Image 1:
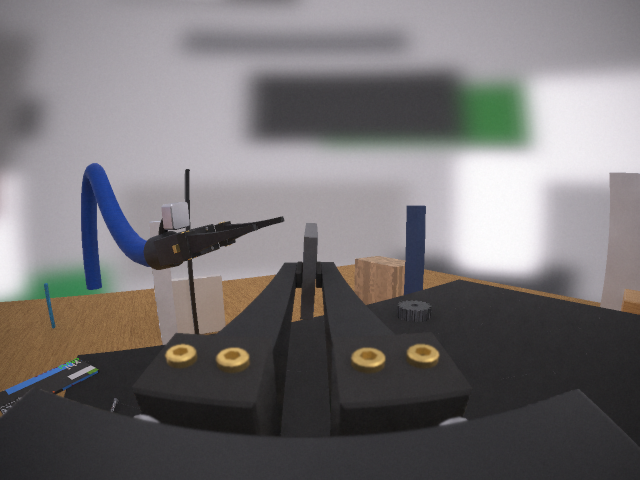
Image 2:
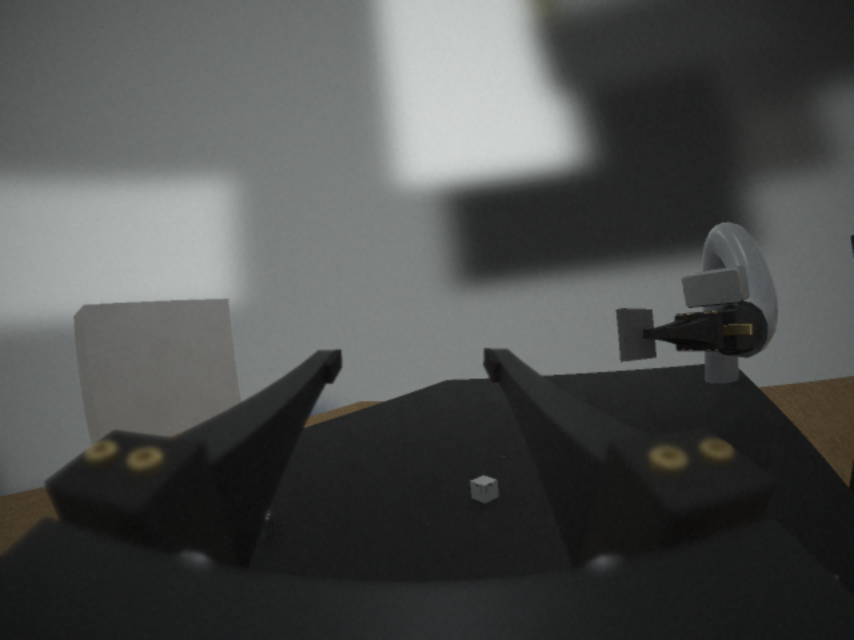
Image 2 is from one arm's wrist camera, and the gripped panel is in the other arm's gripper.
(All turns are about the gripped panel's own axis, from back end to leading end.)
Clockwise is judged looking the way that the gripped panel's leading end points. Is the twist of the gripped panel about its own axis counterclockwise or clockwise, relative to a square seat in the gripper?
clockwise
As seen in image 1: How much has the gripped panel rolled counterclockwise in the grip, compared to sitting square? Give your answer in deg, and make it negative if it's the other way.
-4
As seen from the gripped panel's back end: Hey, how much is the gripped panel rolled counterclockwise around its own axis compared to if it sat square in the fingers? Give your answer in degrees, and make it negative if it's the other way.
-4
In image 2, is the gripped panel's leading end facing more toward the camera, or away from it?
toward
